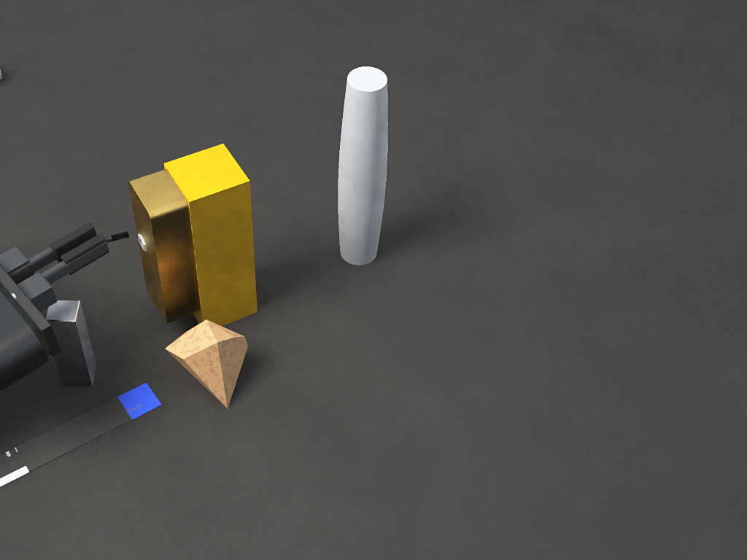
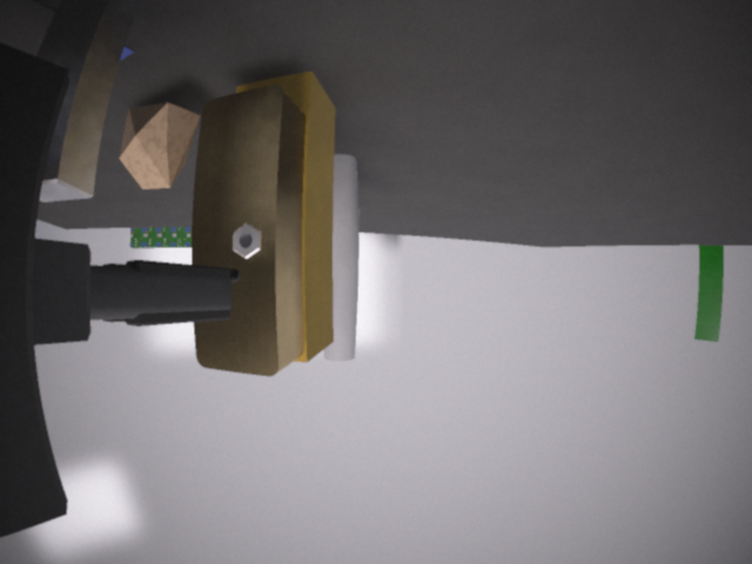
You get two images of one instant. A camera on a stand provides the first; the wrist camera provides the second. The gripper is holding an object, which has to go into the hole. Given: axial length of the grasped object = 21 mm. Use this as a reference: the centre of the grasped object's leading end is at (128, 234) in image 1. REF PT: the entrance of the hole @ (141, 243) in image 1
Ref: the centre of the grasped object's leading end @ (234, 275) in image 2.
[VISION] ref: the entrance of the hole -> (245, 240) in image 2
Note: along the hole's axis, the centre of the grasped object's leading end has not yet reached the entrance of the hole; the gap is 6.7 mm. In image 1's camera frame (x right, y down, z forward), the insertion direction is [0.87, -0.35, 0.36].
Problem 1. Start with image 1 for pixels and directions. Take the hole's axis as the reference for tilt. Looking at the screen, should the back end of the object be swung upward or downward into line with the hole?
downward

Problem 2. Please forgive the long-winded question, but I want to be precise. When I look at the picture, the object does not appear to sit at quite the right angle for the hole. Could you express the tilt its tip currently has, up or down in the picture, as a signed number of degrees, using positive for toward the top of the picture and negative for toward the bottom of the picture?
-6.0°

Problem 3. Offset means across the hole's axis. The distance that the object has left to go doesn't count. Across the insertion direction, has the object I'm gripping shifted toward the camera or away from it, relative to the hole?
It has shifted toward the camera.

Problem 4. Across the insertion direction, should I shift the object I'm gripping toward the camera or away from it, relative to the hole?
I should shift it away from the camera.

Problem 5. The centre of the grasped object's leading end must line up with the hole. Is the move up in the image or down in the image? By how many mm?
down, 7.3 mm

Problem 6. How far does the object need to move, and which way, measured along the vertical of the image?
7.3 mm toward the bottom
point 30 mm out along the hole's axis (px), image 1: (92, 260)
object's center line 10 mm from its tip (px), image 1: (111, 238)
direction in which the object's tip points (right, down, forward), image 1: [0.88, -0.25, 0.40]
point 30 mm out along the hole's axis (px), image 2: (184, 232)
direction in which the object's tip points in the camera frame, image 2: [0.10, -0.15, 0.98]
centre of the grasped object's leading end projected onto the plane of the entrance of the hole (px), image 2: (245, 274)
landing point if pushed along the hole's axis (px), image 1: (139, 230)

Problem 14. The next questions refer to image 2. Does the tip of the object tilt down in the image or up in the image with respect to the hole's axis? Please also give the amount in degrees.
Unclear from this view: probably between 10.0° up and 23.0° down. A closer look or another angle would help.
